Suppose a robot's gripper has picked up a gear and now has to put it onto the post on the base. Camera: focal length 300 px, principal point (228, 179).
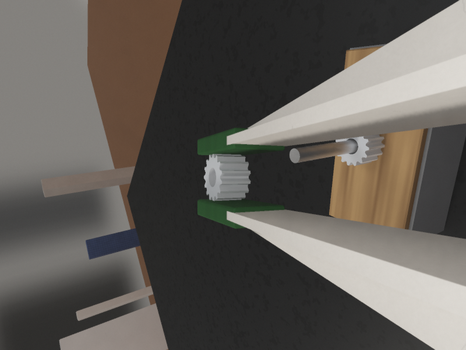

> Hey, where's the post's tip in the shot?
(294, 155)
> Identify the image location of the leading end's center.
(239, 177)
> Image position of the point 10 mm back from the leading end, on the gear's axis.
(220, 177)
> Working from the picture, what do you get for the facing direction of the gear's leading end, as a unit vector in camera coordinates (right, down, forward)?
[0.91, -0.01, 0.42]
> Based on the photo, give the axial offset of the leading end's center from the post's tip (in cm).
2.74
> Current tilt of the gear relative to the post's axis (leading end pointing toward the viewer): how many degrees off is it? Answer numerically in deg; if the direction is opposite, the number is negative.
+5
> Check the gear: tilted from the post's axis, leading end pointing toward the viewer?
Yes
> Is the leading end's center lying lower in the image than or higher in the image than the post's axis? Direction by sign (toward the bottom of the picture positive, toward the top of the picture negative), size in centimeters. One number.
+0.57
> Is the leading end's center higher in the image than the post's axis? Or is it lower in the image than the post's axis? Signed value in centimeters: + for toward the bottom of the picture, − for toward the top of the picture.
+0.57
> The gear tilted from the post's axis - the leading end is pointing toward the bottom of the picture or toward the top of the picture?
Down
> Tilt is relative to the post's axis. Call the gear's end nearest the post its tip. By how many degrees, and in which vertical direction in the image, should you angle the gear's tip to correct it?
9° up
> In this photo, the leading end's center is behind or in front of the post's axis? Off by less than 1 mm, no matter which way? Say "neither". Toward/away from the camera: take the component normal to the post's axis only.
Behind
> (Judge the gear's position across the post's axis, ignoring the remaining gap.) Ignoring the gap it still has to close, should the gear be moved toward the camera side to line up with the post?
Yes
